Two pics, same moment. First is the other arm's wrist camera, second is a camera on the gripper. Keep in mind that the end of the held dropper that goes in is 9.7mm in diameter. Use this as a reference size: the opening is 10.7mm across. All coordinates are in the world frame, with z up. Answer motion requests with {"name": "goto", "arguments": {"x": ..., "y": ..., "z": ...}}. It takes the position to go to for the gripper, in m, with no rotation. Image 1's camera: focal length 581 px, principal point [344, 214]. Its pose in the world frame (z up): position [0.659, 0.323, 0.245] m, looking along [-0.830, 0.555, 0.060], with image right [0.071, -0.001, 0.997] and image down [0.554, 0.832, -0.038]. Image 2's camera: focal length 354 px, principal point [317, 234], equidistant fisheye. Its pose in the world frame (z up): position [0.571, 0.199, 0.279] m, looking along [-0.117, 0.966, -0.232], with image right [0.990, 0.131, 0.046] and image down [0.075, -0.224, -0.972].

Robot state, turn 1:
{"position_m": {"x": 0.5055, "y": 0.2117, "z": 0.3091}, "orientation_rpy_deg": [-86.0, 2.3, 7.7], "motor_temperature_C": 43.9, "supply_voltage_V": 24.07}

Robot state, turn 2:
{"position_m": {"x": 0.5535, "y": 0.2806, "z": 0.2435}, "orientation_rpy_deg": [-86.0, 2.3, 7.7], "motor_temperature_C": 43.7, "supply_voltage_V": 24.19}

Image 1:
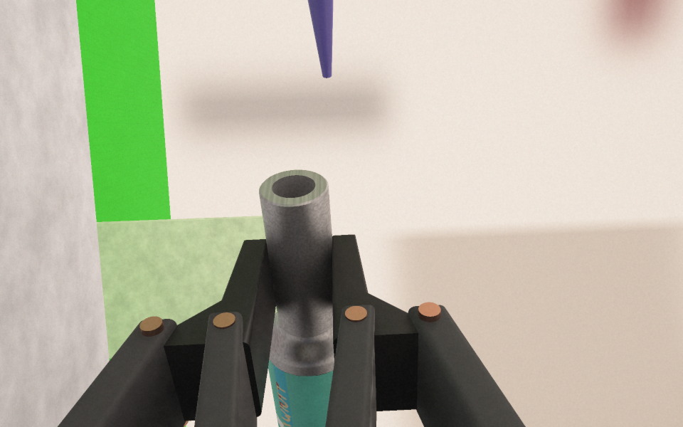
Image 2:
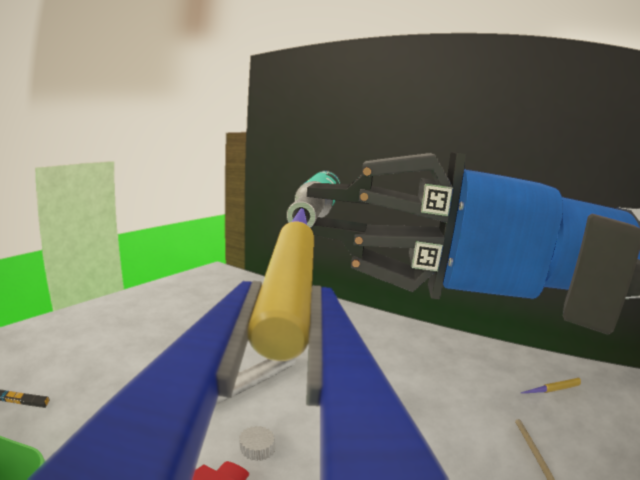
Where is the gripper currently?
{"x": 0.5535, "y": 0.2806, "z": 0.2435}

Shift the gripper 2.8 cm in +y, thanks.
{"name": "goto", "arguments": {"x": 0.5535, "y": 0.3086, "z": 0.2435}}

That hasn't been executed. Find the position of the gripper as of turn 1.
{"x": 0.5055, "y": 0.2117, "z": 0.3091}
